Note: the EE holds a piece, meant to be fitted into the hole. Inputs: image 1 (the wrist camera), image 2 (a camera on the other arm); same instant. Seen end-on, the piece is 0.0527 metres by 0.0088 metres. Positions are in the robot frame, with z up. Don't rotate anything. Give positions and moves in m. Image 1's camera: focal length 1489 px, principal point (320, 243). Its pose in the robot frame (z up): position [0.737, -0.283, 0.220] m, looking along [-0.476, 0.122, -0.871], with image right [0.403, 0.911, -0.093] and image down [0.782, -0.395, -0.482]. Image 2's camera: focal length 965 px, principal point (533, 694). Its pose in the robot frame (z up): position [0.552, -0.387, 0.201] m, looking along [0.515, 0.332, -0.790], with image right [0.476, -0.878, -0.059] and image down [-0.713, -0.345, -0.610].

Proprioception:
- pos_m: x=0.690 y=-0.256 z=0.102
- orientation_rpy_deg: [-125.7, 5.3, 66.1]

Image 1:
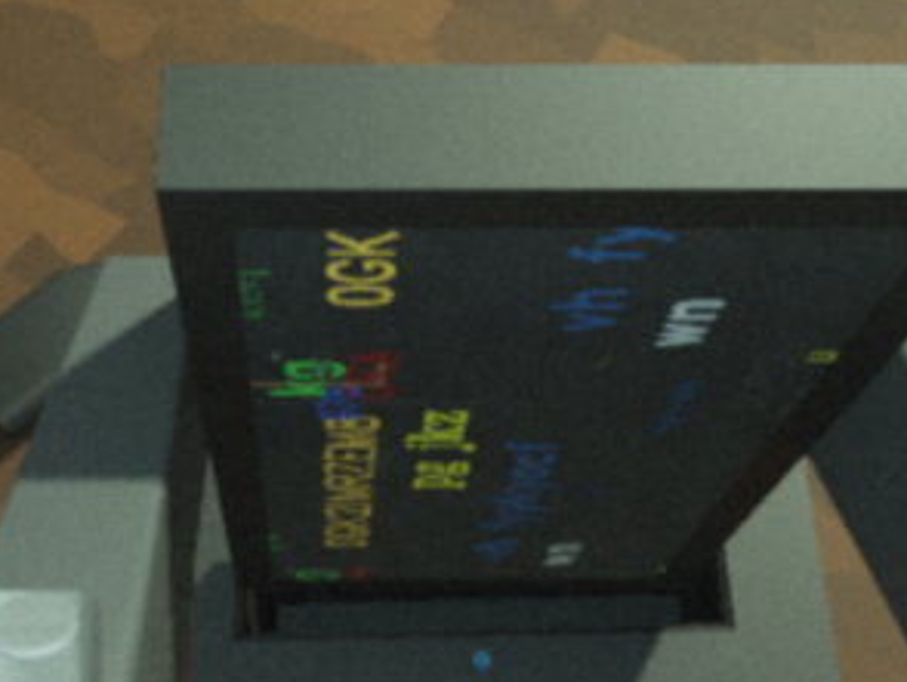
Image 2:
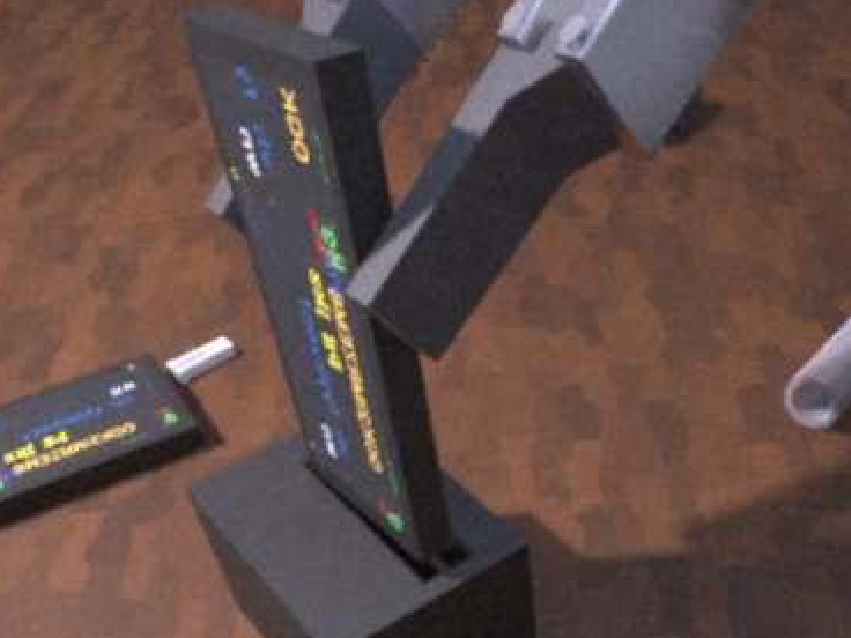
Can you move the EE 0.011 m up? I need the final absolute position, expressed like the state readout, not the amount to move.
x=0.690 y=-0.256 z=0.113

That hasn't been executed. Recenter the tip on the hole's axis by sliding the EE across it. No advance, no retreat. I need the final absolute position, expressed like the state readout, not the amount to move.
x=0.693 y=-0.255 z=0.102
